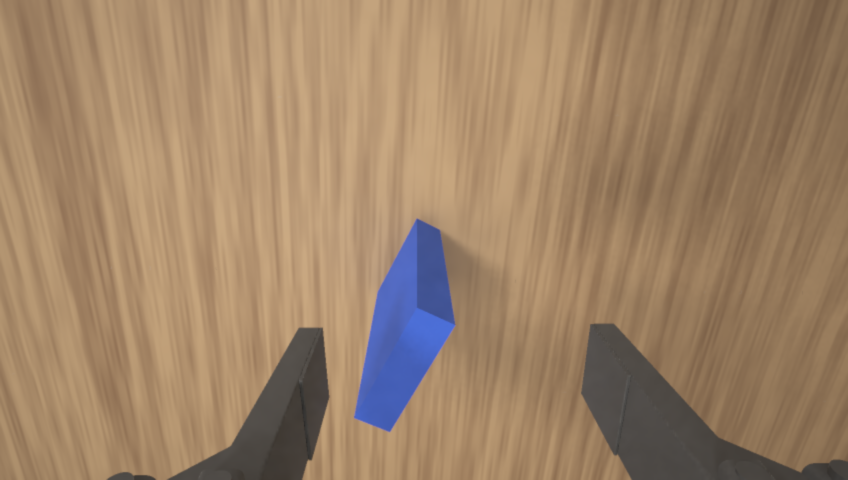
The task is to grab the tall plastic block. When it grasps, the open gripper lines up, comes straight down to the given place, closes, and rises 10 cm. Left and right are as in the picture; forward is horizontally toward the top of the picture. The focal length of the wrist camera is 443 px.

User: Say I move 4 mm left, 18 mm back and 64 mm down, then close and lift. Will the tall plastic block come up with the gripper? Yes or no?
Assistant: Yes

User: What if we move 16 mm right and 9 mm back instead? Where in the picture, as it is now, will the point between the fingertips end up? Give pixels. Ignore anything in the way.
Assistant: [511, 388]

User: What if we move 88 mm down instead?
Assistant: [440, 248]

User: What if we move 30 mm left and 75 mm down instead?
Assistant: [372, 259]

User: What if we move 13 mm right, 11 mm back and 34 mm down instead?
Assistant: [484, 329]

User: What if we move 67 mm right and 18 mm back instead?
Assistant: [685, 411]

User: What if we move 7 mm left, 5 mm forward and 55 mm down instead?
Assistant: [427, 266]
